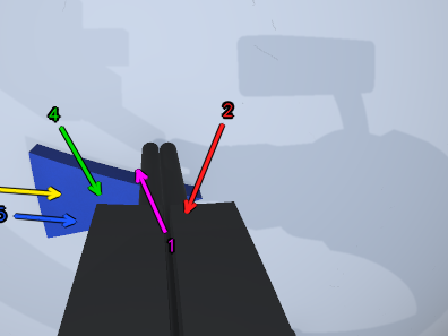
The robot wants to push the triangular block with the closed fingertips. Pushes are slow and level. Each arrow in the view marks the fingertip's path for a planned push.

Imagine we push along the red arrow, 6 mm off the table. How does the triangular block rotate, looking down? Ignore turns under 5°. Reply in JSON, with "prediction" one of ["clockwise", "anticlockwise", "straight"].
{"prediction": "clockwise"}
